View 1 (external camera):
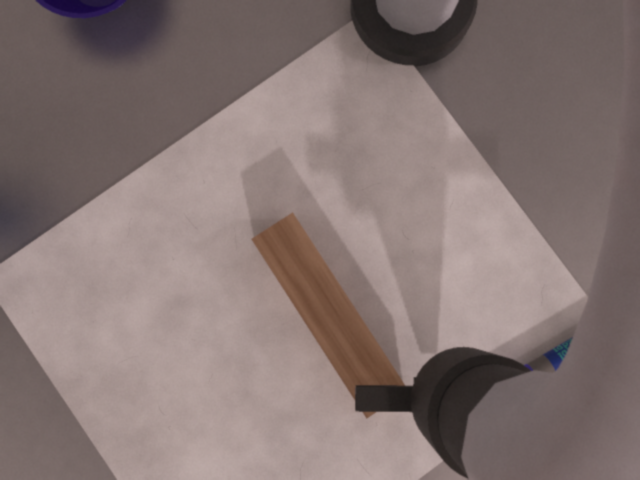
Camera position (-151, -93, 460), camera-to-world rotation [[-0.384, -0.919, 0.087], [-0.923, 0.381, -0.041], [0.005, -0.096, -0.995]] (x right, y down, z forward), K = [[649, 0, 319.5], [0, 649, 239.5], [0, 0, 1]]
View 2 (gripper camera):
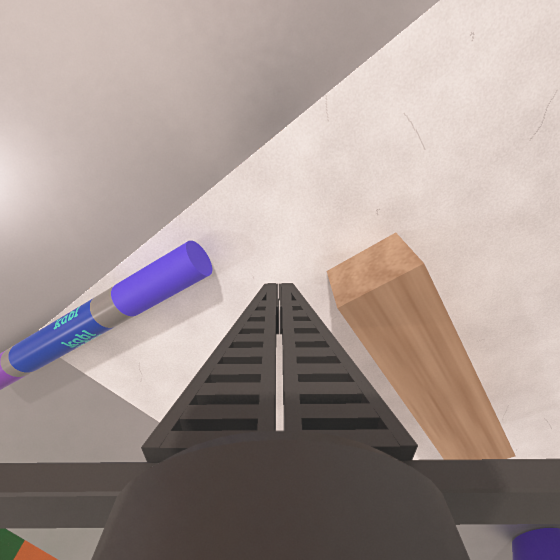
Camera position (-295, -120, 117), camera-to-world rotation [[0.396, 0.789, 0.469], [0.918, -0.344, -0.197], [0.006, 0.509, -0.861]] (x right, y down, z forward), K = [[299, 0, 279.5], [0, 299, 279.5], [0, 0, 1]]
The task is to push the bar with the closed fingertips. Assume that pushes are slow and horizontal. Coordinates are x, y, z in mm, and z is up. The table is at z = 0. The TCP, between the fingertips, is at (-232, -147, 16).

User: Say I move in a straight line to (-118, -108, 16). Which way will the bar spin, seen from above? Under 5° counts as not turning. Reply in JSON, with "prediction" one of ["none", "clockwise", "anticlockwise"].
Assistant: {"prediction": "none"}

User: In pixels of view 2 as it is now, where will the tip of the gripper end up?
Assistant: (423, 429)
